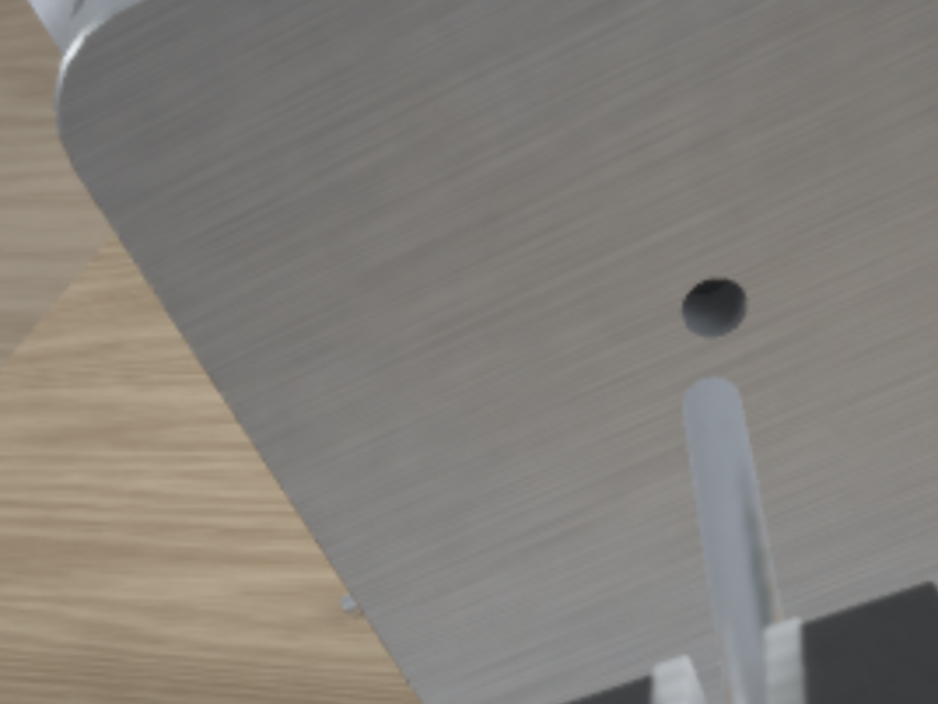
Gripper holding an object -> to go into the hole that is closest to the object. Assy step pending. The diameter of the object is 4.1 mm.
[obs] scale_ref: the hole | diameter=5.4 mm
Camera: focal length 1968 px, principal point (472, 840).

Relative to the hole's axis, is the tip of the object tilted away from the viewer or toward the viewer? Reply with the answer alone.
away
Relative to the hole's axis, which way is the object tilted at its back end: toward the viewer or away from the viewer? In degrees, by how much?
toward, 5.4 degrees
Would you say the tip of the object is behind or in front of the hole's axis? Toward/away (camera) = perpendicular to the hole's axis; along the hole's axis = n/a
in front
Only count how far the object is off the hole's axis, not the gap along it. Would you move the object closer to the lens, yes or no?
No
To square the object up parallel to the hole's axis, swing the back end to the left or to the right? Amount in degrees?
right, 2.1 degrees
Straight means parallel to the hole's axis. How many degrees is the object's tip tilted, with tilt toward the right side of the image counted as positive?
2.1°
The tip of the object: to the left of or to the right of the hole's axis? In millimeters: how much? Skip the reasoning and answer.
left, 2 mm
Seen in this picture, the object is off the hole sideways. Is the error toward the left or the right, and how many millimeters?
Toward the left, 2 mm
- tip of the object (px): (711, 403)
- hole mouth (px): (714, 308)
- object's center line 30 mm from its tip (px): (754, 654)
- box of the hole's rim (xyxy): [681, 277, 747, 337]
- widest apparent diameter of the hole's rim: 68 px
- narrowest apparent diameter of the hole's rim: 58 px
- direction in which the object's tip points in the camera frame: [0.01, -0.65, 0.76]
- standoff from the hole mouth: 26 mm
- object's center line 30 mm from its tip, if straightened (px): (783, 686)
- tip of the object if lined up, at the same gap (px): (765, 494)
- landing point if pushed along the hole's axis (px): (664, 221)
